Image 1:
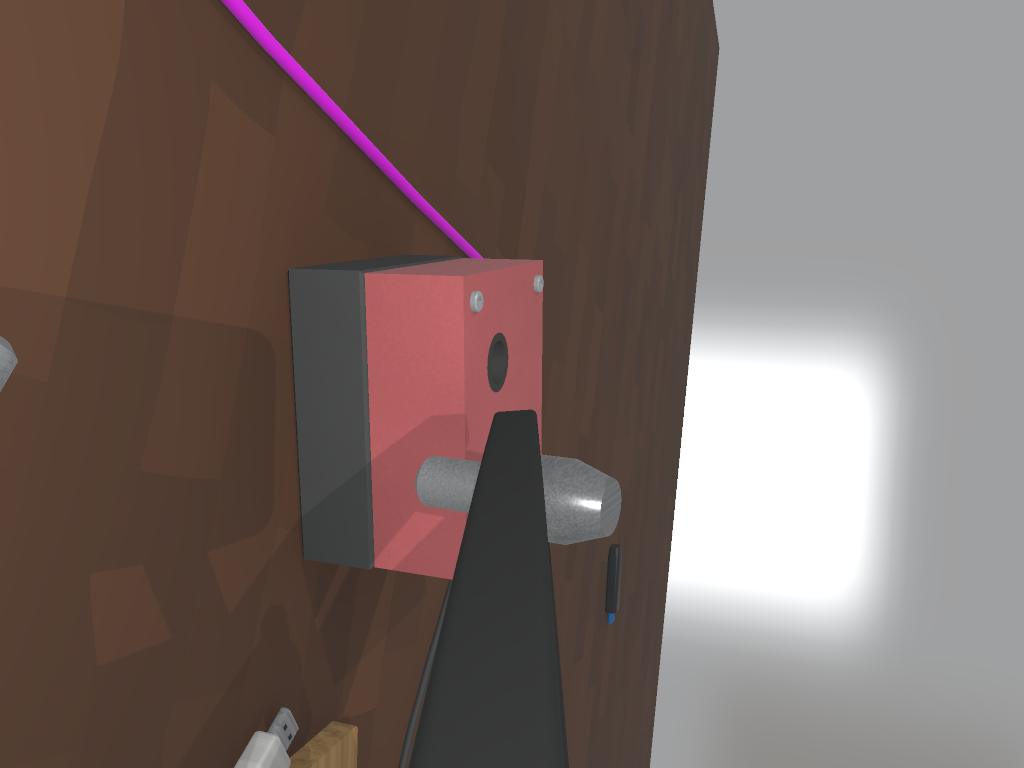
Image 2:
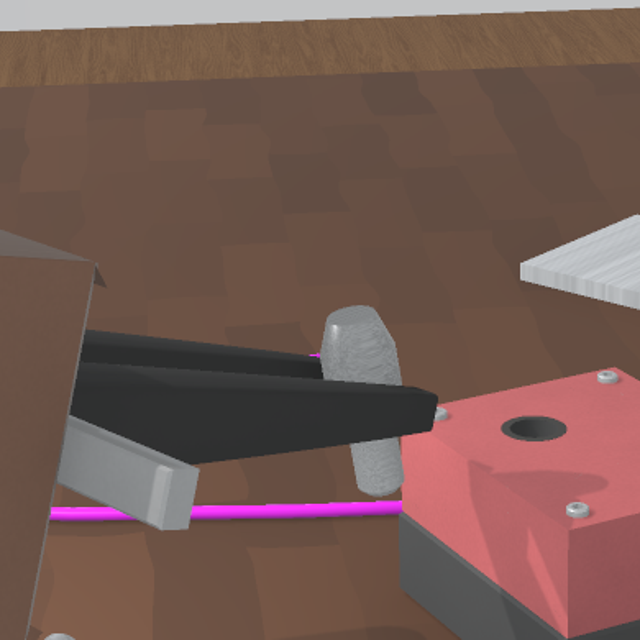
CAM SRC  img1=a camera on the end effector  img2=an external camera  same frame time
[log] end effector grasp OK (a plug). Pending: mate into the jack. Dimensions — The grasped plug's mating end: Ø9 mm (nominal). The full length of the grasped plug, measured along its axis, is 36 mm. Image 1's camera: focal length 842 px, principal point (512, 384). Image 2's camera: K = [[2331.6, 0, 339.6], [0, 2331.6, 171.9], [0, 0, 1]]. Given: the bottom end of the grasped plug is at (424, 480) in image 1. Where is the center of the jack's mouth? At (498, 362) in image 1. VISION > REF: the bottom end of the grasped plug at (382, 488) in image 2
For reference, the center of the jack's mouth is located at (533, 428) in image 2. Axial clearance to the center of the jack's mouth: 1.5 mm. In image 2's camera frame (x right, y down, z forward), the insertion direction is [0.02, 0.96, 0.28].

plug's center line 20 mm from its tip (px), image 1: (524, 494)
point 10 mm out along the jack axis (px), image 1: (540, 365)
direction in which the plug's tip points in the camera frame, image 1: [-0.88, -0.07, 0.47]
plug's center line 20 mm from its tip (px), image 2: (365, 392)
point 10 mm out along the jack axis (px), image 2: (534, 382)
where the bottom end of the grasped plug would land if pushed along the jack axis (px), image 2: (382, 495)
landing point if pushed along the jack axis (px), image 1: (417, 479)
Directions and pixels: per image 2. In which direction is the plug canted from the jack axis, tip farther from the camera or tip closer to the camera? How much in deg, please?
3° farther
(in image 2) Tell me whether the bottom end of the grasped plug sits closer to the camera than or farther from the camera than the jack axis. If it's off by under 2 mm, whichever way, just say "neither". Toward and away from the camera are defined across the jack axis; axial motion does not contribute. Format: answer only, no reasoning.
closer
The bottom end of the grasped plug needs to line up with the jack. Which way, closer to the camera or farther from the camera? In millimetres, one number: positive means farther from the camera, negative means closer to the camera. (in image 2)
32.8
